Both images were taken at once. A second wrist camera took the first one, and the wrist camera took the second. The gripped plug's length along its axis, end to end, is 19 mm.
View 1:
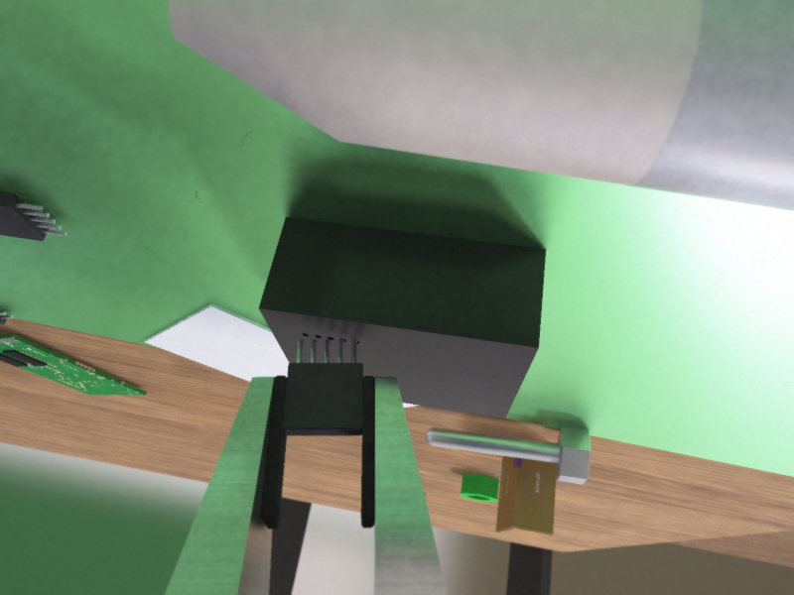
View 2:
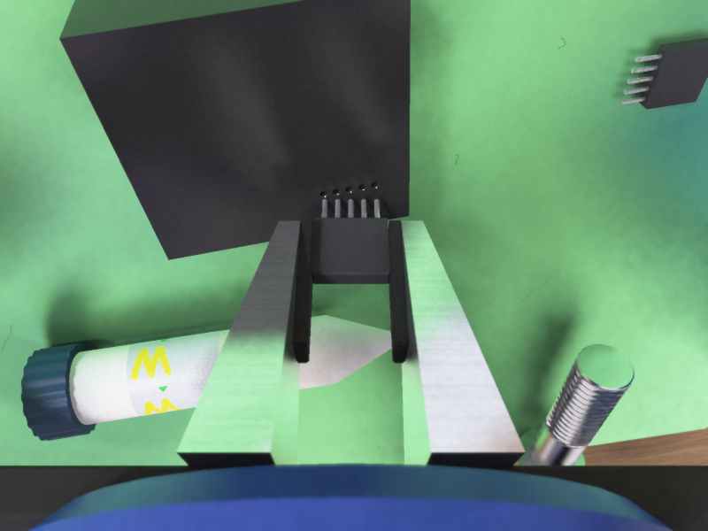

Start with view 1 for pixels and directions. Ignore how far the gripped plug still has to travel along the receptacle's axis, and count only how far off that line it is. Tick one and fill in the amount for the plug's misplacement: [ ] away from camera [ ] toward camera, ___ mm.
Toward camera, 1.8 mm

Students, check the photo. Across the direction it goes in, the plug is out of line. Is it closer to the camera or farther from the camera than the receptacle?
Closer

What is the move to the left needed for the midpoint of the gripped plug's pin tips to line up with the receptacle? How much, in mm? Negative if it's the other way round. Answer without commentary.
-0.4

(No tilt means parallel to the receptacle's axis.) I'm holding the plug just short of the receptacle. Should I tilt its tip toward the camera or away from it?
Toward the camera.

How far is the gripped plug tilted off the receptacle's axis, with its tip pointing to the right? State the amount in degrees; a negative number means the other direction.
-9

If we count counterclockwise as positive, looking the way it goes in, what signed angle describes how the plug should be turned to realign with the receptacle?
4°

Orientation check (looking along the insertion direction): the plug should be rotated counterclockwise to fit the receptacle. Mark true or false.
True
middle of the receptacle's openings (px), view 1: (330, 338)
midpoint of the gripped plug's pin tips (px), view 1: (327, 340)
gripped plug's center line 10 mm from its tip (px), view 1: (325, 388)
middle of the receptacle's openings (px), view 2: (349, 189)
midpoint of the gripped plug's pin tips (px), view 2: (350, 200)
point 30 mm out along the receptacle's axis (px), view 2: (382, 308)
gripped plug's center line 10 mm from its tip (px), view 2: (350, 241)
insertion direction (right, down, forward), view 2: [-0.18, -0.73, 0.66]
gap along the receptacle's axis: 1.2 mm
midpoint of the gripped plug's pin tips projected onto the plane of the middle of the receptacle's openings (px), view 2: (349, 197)
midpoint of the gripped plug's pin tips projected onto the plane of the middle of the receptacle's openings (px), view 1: (329, 334)
